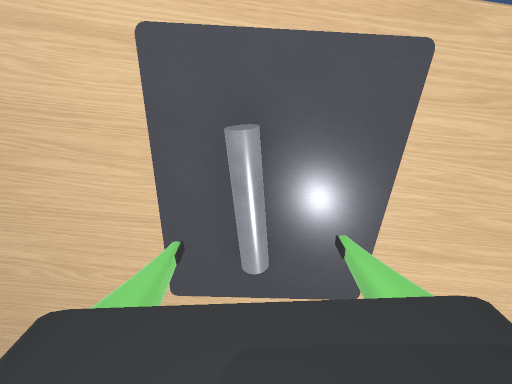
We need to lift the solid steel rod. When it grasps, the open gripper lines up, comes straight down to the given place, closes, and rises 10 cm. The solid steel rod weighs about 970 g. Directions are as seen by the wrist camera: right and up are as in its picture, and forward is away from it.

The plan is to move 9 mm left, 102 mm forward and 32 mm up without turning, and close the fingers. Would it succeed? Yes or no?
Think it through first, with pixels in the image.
Open fingertips: [204, 193] and [294, 190]
Their height above the table: 5 mm
Way in: clear.
The fingers overlap it by 27 mm from their tips.
Width at the pads: 31 mm
Once gripped, the pads press on it head-on.
Weight: about 970 g
Center of mass: [249, 204], 9 mm horizontally from the middle of where it's gripped
The pads can hold that.
Answer: Yes

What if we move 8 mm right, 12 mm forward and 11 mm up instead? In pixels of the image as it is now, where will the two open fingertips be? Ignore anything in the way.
[201, 226] and [341, 220]

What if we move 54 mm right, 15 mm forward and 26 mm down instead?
[267, 278] and [405, 273]

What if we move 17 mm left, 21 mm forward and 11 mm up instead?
[169, 223] and [302, 218]

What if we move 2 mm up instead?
[184, 242] and [335, 236]
